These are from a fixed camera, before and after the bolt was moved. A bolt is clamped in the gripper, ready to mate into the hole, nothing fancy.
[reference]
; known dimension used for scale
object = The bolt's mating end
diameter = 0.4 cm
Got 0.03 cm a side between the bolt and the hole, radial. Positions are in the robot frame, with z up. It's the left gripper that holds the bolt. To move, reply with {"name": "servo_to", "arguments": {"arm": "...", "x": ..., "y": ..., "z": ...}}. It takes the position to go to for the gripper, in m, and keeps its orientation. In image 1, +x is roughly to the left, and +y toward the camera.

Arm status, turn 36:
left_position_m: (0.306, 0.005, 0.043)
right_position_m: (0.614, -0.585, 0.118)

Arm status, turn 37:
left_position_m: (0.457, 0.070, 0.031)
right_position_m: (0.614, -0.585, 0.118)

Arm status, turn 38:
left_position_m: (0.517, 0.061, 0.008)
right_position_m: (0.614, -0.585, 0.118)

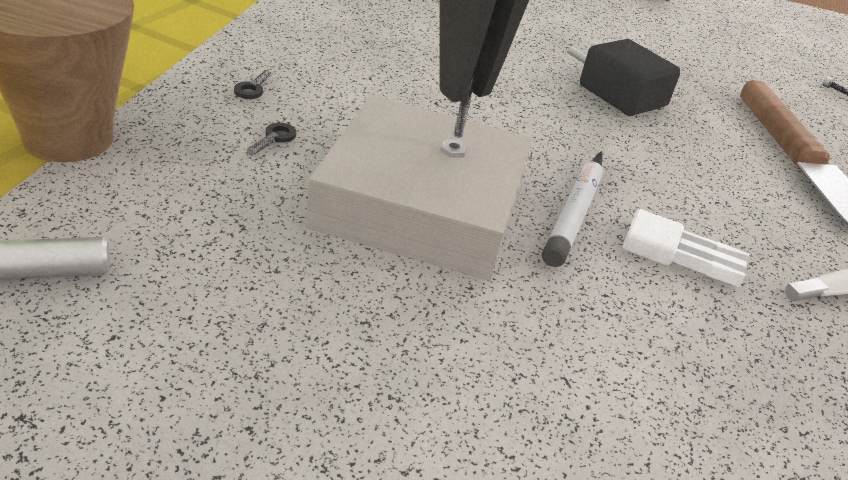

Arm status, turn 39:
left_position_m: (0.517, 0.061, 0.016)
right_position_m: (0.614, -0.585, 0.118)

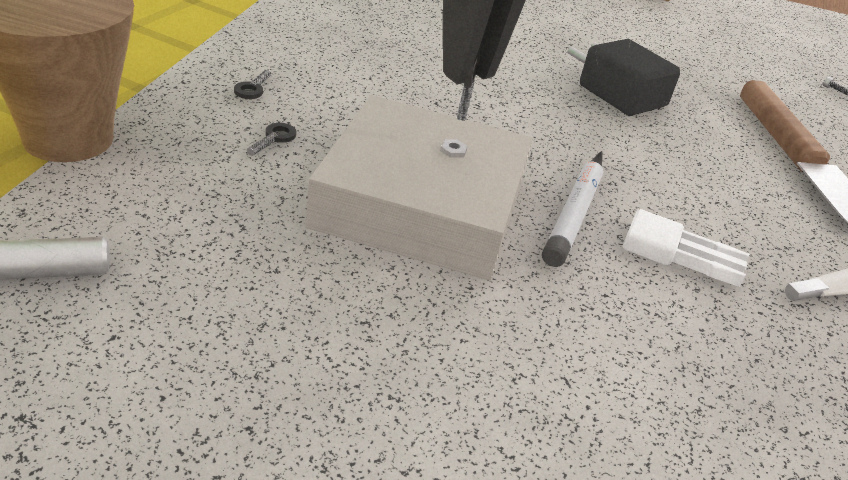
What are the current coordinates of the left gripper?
(0.517, 0.061, 0.016)
